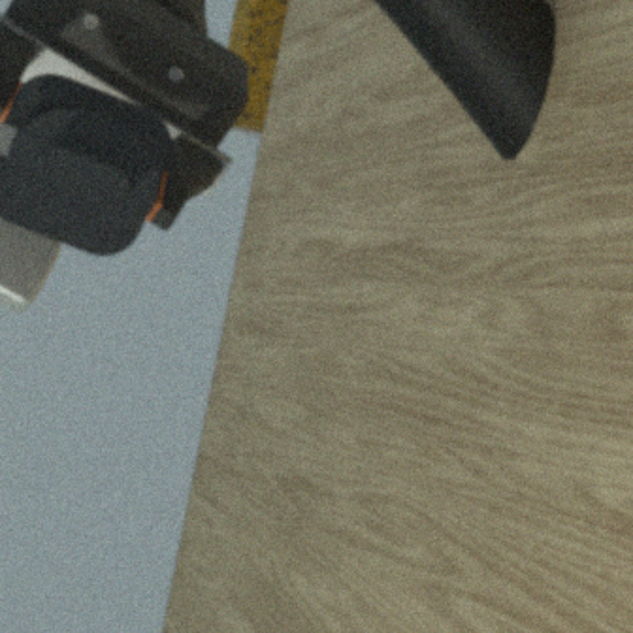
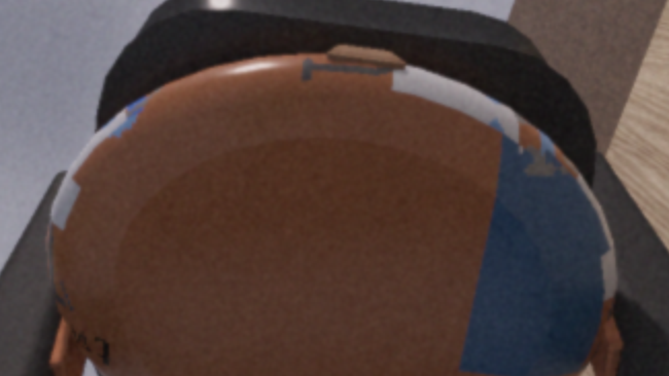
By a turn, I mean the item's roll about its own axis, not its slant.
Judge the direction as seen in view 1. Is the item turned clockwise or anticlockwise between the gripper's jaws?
Anticlockwise

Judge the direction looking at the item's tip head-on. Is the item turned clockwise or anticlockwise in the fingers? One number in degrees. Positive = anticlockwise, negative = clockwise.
+10

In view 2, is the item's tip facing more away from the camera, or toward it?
Away

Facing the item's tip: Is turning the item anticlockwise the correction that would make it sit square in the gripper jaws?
No
